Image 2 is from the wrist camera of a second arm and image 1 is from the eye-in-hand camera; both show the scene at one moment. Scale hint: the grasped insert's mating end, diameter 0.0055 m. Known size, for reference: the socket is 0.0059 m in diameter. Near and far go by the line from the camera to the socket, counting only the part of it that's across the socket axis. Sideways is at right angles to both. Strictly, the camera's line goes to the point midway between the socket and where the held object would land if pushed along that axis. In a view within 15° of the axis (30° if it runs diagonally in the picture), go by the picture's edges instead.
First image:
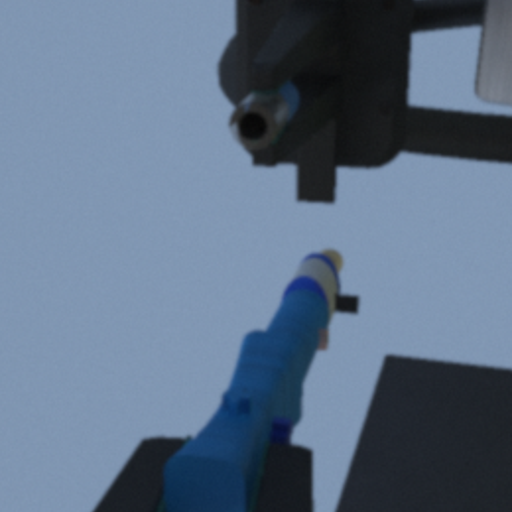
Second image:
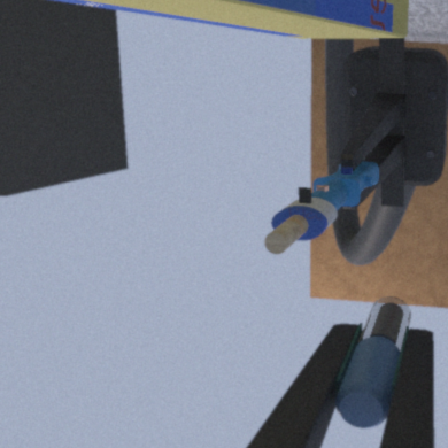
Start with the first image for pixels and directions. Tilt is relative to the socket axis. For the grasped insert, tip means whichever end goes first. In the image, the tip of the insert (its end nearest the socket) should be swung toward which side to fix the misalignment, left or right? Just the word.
left

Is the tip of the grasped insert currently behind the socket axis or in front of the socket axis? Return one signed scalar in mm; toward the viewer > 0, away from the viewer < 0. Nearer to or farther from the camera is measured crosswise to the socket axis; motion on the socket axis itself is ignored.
-17.8

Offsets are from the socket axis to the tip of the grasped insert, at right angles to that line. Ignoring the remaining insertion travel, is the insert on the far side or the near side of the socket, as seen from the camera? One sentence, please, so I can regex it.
It is on the far side.

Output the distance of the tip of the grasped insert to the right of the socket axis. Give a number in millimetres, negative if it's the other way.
26.3

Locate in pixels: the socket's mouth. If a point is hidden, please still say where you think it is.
[252, 126]

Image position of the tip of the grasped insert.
[330, 260]

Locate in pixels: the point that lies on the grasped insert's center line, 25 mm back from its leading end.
[304, 312]

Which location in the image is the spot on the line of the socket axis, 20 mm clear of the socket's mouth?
[229, 151]

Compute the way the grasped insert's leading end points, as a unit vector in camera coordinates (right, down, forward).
[0.18, -0.27, 0.95]

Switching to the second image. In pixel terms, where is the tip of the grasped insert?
[275, 243]

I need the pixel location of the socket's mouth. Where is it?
[391, 313]

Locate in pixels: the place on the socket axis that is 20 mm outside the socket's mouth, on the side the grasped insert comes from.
[403, 273]

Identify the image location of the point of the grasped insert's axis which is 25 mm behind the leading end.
[312, 212]

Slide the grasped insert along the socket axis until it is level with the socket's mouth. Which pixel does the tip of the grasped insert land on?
[274, 244]

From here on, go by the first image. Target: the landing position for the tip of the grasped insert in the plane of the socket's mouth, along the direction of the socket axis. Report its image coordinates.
[330, 260]
